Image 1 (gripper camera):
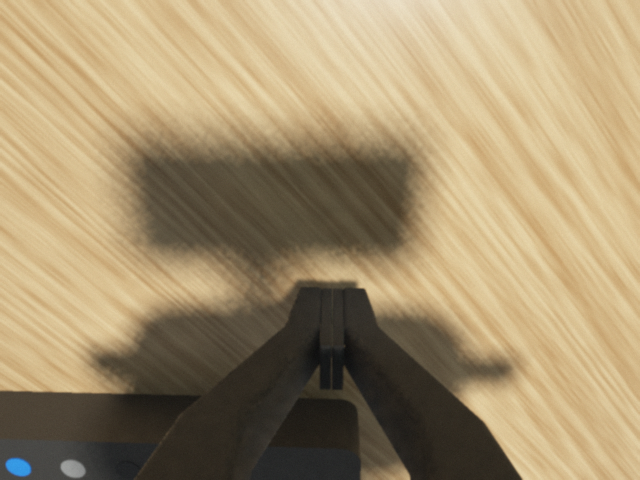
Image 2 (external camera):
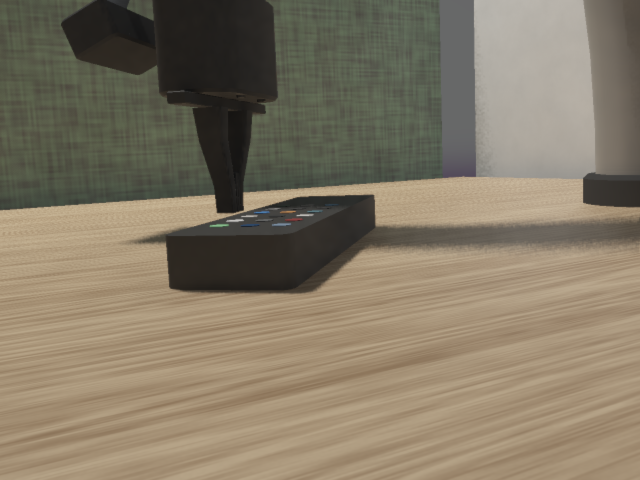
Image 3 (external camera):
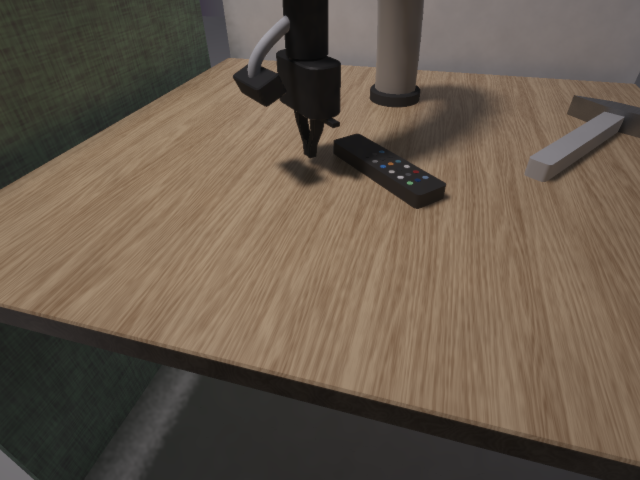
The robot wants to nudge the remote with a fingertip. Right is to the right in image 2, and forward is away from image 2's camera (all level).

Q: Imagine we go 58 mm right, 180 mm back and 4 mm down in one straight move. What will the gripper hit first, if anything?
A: The remote
